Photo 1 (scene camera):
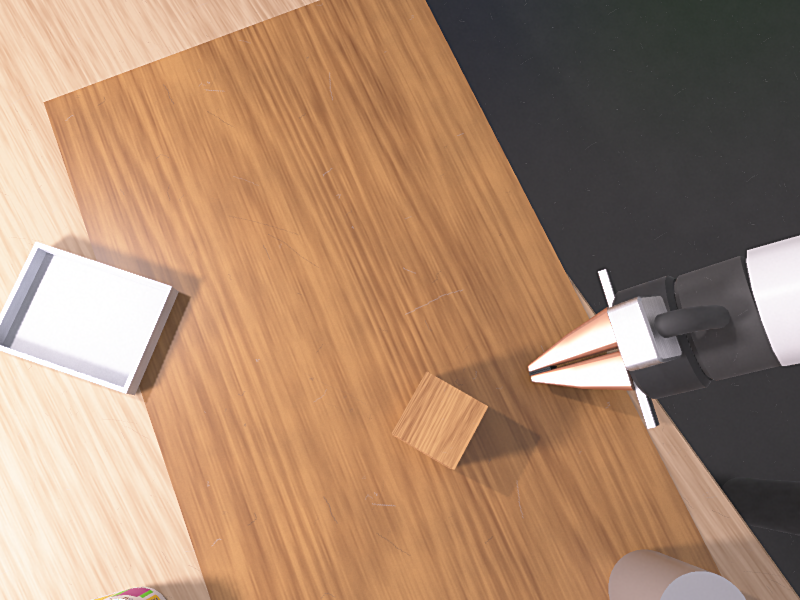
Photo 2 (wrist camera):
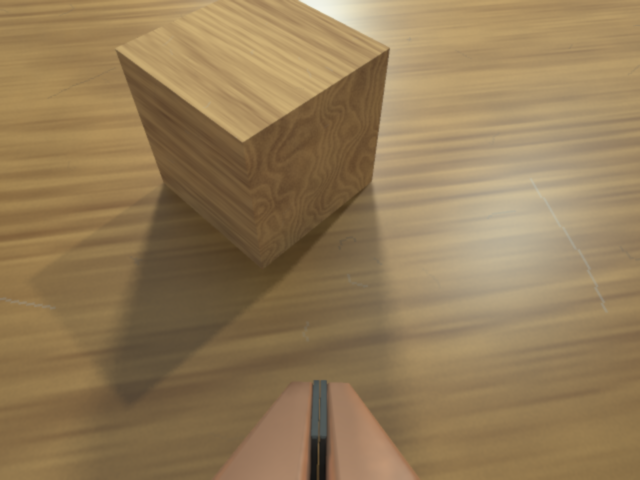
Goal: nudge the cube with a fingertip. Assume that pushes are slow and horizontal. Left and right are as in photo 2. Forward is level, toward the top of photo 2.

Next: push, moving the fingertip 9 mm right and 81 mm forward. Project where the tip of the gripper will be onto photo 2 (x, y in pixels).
(349, 141)

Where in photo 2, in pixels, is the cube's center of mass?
(261, 124)

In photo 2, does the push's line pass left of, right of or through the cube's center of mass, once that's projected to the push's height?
Right of it

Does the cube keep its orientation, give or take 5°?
No

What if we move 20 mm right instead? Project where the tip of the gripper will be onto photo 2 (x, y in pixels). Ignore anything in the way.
(415, 407)

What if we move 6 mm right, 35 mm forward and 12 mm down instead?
(340, 292)

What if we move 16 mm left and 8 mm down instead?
(249, 417)
